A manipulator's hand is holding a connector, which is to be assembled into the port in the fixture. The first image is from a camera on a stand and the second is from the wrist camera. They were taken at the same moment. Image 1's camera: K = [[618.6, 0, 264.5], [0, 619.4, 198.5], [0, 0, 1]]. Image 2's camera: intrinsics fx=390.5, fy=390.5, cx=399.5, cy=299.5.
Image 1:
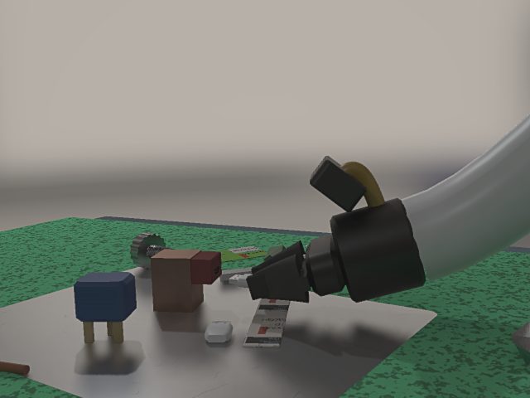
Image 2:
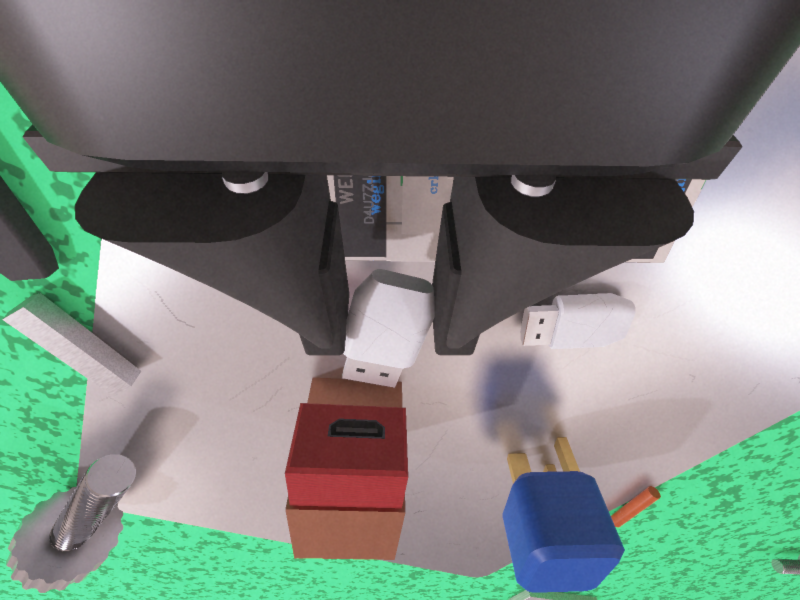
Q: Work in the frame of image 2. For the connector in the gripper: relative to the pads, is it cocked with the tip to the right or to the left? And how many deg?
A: 15° left

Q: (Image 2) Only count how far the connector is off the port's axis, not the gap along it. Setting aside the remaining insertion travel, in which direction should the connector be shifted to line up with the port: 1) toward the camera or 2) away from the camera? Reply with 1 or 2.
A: 1

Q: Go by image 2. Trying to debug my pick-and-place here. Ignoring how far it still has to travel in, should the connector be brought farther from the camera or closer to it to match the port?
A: Closer

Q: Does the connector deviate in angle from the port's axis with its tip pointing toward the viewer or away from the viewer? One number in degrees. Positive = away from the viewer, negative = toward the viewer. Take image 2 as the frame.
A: -1

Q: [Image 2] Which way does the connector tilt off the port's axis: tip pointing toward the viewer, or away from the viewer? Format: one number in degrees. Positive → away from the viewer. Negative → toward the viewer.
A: -1

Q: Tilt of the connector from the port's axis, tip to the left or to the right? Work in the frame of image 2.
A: Left

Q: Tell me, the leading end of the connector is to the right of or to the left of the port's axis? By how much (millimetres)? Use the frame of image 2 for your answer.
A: 2 mm right

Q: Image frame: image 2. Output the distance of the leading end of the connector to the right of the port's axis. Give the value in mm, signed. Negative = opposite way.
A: 2

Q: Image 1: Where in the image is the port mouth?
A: (216, 270)

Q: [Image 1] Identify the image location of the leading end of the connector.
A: (232, 279)

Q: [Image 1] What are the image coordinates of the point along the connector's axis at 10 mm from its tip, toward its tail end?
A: (243, 280)

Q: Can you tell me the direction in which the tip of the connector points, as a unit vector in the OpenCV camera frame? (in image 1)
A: [-0.93, -0.05, 0.37]

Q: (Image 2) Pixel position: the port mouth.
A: (356, 428)

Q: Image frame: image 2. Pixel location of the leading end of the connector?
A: (368, 377)

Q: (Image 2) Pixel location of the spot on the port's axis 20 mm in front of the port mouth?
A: (359, 379)

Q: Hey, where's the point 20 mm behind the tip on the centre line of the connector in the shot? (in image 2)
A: (389, 320)

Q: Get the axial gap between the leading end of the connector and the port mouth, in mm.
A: 14

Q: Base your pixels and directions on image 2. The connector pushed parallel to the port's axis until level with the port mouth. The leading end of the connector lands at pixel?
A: (366, 408)

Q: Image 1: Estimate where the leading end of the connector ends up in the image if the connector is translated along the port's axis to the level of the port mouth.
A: (216, 278)

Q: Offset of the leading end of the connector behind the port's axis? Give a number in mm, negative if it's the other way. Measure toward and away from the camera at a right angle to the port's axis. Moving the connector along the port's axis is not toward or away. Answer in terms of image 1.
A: -1
